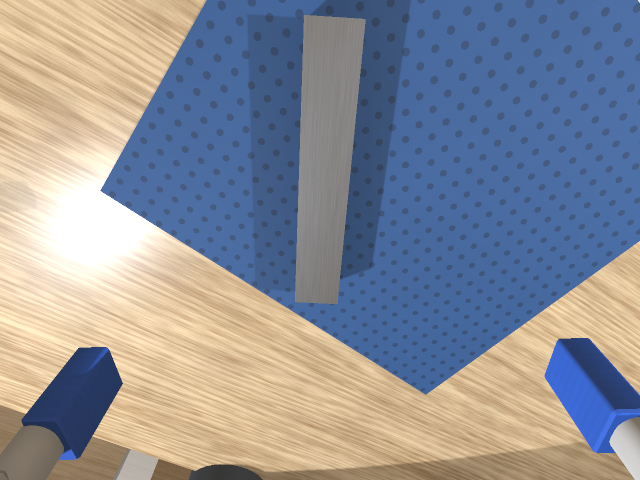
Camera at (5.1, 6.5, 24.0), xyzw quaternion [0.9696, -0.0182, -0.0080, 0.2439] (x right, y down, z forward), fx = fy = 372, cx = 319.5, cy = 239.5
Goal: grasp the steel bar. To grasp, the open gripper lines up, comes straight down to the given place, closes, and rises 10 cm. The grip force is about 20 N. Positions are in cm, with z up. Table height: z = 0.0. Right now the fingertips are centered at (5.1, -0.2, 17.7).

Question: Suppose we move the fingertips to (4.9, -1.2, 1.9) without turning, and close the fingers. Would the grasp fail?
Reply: No.

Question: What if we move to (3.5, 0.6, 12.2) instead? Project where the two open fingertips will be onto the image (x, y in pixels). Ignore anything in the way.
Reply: (142, 232) and (426, 225)

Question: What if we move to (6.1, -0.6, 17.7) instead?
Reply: (162, 376) and (586, 369)

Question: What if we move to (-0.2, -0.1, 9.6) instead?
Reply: (87, 223) and (323, 217)

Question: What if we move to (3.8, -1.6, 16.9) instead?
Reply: (101, 382) and (473, 376)
